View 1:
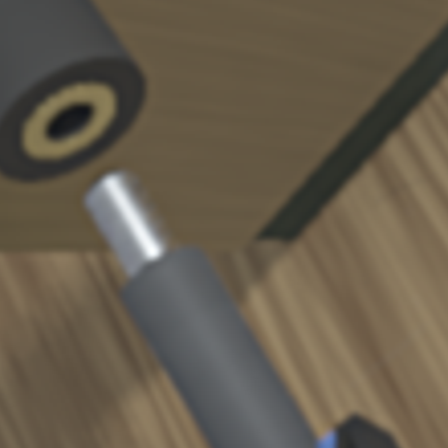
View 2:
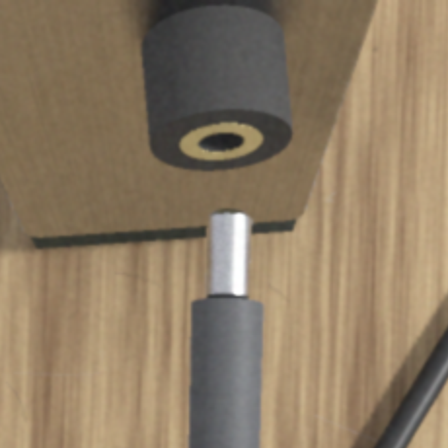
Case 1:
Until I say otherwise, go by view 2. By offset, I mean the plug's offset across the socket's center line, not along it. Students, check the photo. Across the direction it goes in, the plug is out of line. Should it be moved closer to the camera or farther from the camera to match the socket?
Farther

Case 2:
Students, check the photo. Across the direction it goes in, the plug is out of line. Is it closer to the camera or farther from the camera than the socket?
Closer

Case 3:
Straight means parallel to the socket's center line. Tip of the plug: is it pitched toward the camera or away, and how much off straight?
Toward, 5.3°

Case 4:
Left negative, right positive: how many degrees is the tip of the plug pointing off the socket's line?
6.5°

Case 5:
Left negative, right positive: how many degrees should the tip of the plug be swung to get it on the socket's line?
-6.5°

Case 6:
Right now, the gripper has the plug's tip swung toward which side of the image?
Right
